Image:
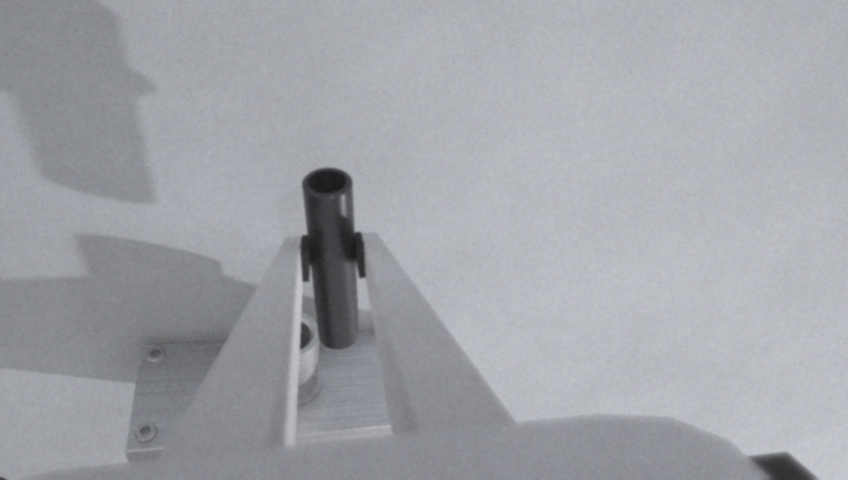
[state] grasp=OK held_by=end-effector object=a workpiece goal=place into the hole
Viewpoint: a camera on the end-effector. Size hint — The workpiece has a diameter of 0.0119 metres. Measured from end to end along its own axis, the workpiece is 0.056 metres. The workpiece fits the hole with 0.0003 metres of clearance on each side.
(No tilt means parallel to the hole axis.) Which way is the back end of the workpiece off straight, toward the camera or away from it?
Away from the camera, by 2.1°.
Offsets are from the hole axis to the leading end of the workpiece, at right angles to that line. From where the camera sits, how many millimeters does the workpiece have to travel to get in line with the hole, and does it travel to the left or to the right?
14.2 mm, to the left
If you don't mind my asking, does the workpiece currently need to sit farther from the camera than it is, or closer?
farther
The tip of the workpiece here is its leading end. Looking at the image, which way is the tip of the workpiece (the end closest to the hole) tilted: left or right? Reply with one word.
right
